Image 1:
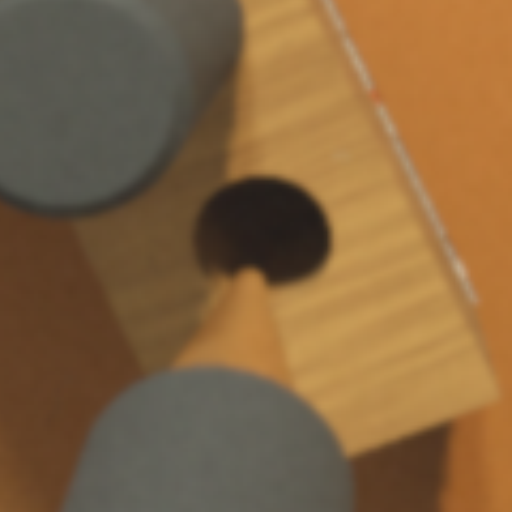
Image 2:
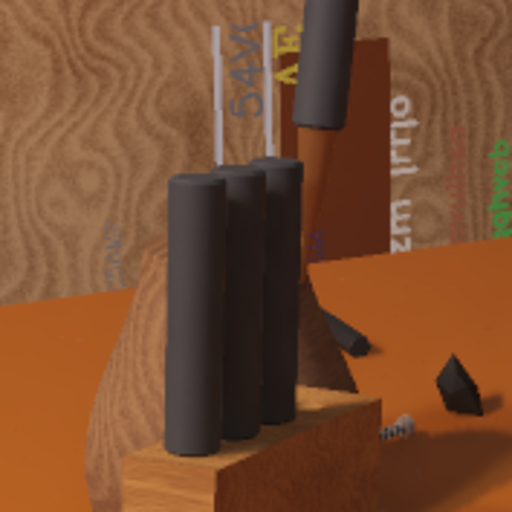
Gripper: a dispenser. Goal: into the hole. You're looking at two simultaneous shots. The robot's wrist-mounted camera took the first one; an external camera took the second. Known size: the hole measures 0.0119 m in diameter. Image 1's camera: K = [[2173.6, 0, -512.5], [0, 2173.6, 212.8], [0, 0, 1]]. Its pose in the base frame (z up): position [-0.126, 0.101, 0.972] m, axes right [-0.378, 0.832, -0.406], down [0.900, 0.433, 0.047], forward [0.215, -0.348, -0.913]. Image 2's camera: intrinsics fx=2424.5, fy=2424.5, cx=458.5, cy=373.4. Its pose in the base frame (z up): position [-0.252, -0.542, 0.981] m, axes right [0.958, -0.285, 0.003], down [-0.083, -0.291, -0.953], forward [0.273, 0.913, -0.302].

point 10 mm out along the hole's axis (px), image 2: (305, 370)
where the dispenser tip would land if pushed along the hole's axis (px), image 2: (298, 405)

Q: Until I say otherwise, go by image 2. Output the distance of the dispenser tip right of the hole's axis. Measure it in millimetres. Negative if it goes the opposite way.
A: -2

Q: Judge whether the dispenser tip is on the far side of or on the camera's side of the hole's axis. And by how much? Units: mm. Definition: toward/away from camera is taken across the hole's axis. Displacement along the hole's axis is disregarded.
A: camera's side, 1 mm

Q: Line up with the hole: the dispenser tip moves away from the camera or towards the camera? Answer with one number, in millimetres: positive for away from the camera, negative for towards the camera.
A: +1
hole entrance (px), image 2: (304, 404)
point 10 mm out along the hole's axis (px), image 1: (257, 257)
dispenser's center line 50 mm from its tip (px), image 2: (321, 103)
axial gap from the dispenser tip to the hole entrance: 35 mm

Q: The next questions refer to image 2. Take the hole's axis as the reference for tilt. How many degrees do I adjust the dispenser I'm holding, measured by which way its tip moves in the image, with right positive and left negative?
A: 4°

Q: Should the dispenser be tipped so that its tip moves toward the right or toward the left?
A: Its tip should move toward the right.
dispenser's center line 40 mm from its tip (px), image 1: (217, 465)
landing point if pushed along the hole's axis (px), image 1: (266, 219)
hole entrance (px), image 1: (262, 240)
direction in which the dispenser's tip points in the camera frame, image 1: [0.36, -0.23, 0.90]
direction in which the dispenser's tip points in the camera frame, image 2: [-0.12, 0.98, 0.15]

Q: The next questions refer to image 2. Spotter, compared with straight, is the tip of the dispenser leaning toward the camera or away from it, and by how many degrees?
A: Toward the camera, 3°

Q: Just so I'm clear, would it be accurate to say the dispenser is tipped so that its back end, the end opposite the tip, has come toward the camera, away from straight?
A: No
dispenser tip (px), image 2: (301, 282)
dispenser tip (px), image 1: (249, 285)

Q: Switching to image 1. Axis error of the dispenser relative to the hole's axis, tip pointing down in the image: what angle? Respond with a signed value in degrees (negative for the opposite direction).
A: -6

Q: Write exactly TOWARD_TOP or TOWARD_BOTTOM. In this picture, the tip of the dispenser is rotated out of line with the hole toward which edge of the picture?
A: TOWARD_TOP
